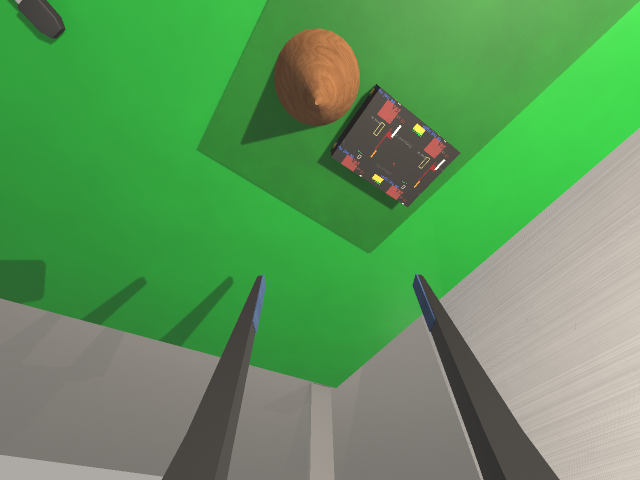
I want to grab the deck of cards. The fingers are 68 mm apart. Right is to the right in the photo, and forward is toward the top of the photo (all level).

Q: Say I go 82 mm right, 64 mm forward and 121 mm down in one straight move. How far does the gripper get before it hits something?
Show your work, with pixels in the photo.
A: Path of the gripper's tip: [339, 279] to [454, 82]
Height above the table: 164 mm to 42 mm
Nothing is in the way.
Answer: All the way
